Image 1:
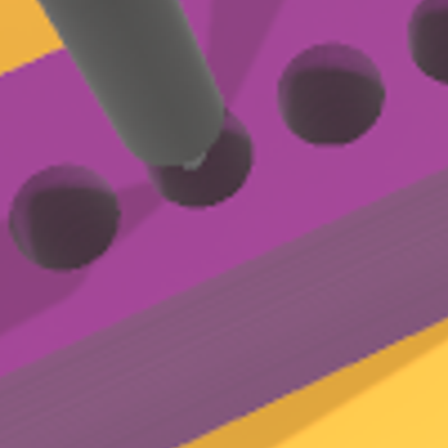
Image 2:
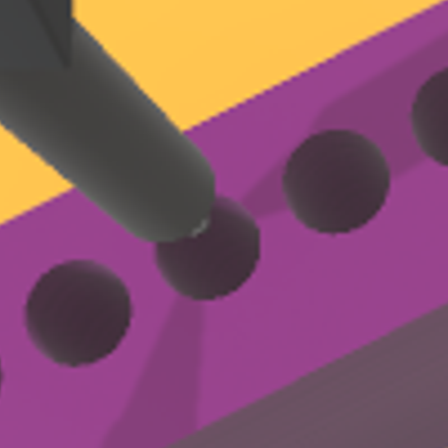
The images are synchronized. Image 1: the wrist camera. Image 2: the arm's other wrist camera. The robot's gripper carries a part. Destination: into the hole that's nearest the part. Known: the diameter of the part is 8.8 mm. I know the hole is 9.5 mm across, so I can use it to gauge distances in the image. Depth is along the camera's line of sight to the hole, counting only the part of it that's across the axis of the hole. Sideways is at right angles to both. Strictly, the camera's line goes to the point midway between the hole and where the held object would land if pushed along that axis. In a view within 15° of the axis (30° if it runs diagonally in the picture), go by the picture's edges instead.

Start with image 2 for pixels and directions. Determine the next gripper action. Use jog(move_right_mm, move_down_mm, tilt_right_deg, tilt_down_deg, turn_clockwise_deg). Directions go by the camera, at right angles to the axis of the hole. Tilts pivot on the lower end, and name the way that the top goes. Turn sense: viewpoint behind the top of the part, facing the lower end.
jog(0.0, 1.3, 0, -1, 0)
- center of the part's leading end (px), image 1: (195, 164)
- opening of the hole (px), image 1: (198, 155)
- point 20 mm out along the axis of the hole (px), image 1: (165, 93)
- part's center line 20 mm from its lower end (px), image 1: (161, 99)
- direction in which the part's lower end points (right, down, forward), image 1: [-0.05, 0.30, 0.95]
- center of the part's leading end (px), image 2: (203, 228)
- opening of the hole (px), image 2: (207, 246)
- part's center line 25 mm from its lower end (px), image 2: (135, 163)
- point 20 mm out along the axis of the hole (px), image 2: (154, 194)
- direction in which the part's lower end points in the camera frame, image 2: [0.08, 0.23, 0.97]
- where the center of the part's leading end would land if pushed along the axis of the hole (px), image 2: (207, 232)
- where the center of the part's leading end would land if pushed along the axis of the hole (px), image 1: (198, 169)
